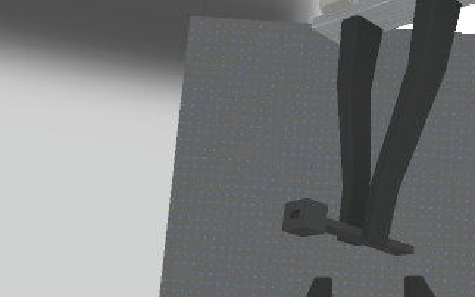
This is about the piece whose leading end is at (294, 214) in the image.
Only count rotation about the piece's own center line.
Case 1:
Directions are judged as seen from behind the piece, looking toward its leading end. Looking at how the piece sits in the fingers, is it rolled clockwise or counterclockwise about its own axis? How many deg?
clockwise, 6°
